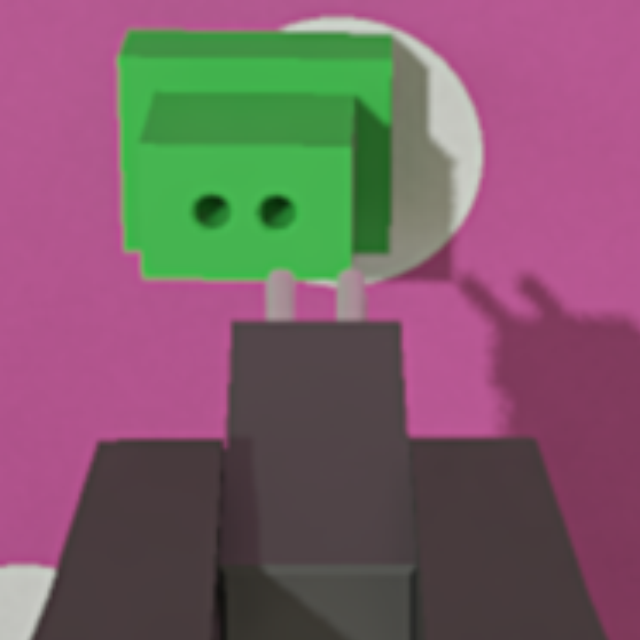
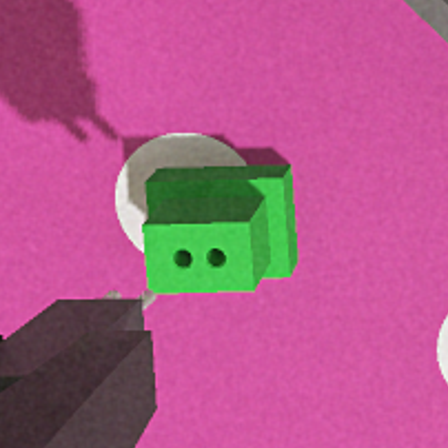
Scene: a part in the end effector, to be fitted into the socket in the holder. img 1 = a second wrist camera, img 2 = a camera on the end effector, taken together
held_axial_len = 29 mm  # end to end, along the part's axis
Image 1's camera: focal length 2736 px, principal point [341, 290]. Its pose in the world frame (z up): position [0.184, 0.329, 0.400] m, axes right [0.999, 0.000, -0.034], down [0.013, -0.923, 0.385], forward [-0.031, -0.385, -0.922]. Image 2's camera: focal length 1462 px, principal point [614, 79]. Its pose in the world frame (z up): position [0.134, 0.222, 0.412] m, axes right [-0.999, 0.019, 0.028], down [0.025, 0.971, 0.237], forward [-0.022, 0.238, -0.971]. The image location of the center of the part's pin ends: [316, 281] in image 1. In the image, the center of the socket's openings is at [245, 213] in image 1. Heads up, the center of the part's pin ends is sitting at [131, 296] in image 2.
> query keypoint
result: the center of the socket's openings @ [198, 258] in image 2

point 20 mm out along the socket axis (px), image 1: [216, 366]
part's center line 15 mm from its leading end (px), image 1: [317, 435]
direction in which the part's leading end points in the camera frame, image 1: [-0.01, -0.47, 0.88]
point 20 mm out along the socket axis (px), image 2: [145, 335]
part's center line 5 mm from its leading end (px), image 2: [113, 311]
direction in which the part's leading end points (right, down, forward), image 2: [0.02, -0.15, 0.99]
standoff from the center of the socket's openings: 0.0098 m
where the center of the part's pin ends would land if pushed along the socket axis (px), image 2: [158, 261]
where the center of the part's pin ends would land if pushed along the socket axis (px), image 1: [323, 211]
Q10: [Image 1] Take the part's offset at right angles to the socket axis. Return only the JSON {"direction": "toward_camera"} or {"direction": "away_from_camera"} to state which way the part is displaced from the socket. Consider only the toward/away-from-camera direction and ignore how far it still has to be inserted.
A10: {"direction": "toward_camera"}
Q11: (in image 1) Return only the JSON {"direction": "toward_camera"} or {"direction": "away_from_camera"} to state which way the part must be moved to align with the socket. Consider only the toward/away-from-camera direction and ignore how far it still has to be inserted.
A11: {"direction": "away_from_camera"}
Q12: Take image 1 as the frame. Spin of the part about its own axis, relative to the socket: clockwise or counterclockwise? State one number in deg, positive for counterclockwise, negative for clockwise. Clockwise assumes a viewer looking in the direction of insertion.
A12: 0
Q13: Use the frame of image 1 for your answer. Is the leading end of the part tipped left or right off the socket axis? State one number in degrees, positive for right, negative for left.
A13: -3
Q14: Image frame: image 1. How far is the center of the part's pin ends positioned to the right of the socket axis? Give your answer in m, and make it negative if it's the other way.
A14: 0.0041
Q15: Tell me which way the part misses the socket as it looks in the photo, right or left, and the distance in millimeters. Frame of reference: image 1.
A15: Right, 4.1 millimeters
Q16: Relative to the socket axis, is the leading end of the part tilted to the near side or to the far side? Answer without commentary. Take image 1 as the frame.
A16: near side
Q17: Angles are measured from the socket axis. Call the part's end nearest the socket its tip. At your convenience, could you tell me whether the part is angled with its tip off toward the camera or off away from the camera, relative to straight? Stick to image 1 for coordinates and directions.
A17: Toward
